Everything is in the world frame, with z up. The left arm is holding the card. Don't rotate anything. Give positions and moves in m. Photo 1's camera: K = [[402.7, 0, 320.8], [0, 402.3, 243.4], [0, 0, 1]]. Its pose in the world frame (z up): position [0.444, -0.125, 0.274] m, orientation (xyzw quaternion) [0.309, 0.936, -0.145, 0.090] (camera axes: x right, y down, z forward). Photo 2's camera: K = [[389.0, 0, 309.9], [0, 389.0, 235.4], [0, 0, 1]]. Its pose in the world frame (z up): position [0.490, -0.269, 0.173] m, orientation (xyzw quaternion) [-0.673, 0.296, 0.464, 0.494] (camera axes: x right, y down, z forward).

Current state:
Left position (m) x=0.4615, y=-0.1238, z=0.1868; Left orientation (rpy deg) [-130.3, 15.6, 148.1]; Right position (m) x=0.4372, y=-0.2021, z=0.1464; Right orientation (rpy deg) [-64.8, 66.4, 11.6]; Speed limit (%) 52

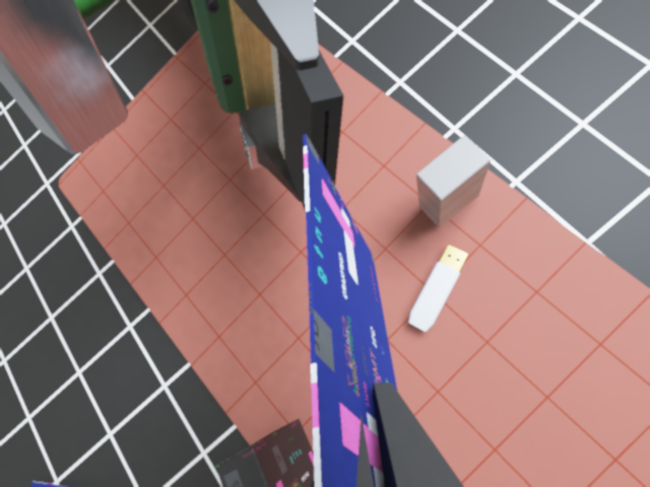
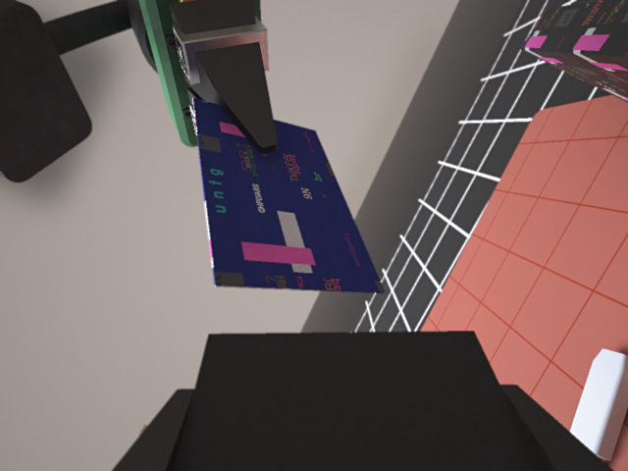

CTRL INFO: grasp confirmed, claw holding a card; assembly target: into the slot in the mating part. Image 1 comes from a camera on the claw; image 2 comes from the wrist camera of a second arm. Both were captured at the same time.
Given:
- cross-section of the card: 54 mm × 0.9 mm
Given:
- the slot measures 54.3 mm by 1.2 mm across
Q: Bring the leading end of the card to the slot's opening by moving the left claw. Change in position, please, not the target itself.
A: x=-0.0017, y=-0.0177, z=-0.0102
